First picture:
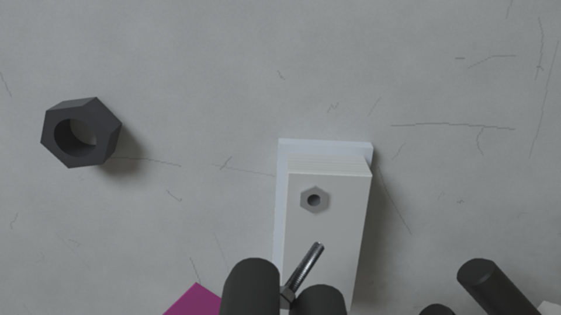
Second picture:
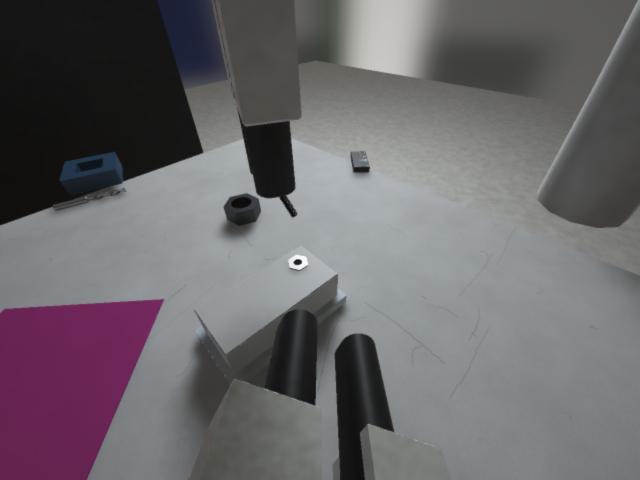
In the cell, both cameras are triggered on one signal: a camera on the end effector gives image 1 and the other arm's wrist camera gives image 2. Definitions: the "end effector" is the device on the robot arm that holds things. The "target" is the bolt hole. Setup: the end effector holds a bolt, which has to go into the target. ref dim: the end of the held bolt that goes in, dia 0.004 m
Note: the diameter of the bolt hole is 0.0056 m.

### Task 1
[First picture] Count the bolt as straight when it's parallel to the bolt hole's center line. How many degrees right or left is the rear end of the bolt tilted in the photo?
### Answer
32° left.
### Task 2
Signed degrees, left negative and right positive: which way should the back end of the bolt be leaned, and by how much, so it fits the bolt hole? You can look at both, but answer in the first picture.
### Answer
+32°
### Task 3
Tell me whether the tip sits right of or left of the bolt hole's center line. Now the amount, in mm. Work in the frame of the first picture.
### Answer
0.6 mm left
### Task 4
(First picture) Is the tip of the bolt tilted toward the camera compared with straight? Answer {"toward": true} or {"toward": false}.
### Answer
{"toward": true}
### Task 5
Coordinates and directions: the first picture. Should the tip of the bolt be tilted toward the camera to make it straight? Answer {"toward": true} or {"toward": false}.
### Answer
{"toward": false}
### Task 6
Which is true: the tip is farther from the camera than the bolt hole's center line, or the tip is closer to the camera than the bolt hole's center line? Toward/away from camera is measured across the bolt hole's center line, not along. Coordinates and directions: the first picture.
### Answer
closer
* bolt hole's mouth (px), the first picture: (314, 200)
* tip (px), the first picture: (319, 246)
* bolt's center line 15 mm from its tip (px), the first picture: (296, 279)
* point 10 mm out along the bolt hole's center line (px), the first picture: (316, 213)
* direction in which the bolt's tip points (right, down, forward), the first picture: [0.51, -0.49, 0.70]
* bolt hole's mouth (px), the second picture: (297, 262)
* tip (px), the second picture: (295, 215)
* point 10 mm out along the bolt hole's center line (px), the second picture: (296, 249)
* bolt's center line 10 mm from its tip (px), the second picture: (284, 199)
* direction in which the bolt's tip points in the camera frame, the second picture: [0.49, 0.79, 0.37]
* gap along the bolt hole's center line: 32.3 mm
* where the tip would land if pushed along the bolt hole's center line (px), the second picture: (299, 259)
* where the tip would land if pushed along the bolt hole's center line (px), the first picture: (311, 195)
